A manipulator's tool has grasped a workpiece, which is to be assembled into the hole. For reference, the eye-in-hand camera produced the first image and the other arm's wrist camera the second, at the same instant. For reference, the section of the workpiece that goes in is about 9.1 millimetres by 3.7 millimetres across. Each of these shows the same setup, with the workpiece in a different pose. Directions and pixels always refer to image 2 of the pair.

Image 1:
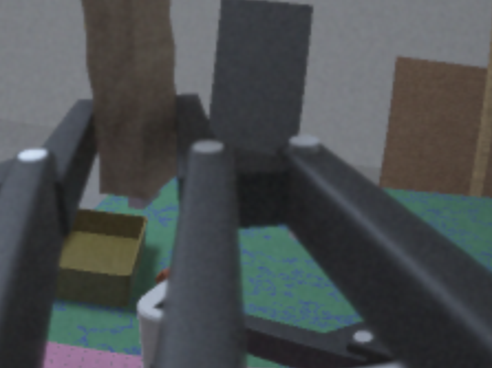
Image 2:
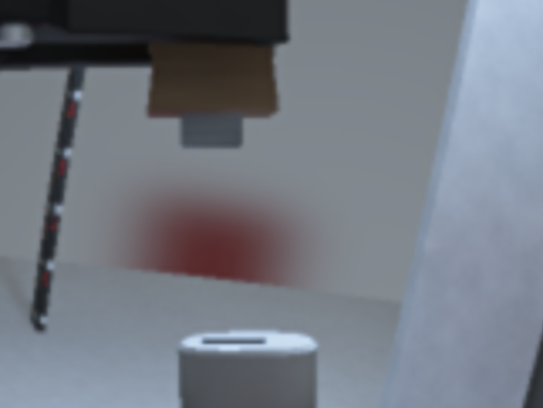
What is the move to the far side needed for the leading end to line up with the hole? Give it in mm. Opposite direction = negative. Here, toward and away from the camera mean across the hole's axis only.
-3.7
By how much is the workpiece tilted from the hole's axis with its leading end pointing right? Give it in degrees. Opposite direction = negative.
0
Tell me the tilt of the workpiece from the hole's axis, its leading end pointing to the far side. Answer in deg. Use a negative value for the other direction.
-2
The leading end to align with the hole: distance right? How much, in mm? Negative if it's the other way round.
3.0
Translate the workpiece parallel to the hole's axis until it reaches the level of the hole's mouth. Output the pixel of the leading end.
(213, 337)

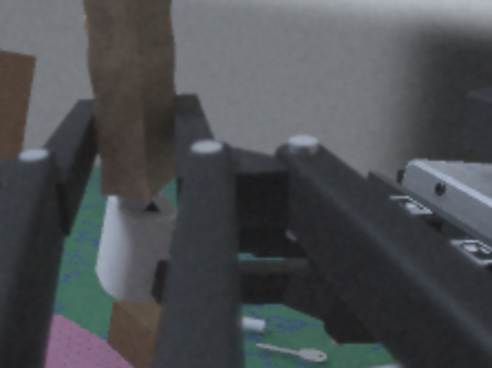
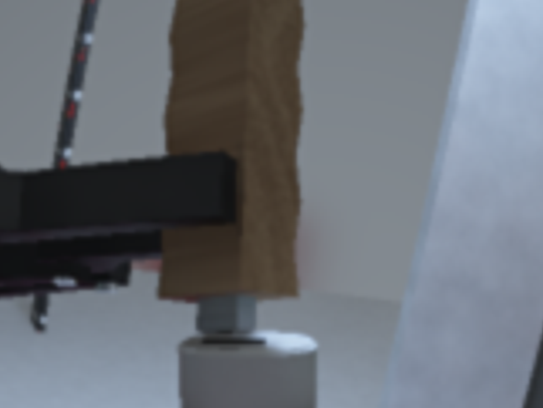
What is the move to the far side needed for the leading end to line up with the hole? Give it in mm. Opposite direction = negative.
-1.2
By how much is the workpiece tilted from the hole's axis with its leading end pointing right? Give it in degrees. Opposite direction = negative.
-2
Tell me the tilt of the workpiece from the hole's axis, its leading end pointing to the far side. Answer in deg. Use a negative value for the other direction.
-15
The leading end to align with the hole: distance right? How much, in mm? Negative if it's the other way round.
1.2
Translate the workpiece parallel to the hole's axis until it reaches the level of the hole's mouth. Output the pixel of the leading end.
(225, 339)

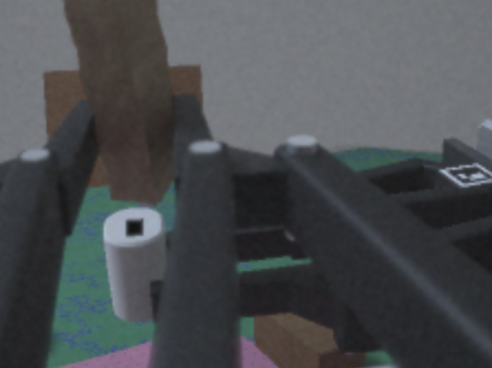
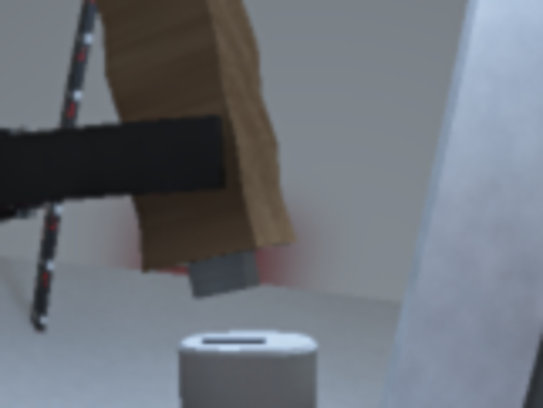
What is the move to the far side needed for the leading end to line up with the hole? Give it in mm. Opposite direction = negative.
5.4
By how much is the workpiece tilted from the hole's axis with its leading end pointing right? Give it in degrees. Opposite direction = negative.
10
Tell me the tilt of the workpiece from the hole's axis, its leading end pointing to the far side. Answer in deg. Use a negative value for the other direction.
-7
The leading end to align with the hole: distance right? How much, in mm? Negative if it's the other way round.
0.8
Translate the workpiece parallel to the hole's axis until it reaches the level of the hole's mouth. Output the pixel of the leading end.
(228, 348)

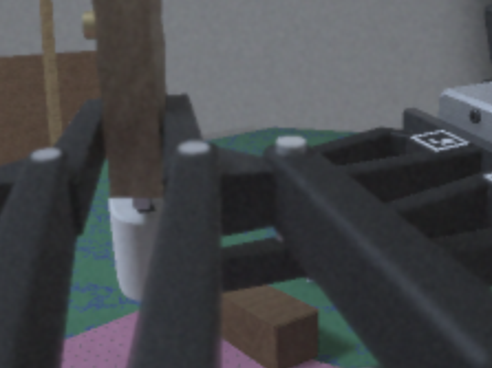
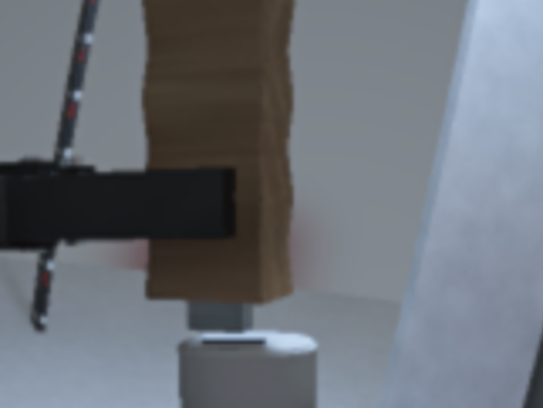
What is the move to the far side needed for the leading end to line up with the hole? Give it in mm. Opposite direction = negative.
-0.3
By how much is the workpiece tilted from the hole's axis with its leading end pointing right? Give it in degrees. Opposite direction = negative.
0
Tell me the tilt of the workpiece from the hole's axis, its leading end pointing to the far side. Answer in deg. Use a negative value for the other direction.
0
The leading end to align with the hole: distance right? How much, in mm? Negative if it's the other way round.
2.0
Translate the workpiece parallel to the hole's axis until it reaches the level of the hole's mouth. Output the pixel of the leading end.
(220, 341)
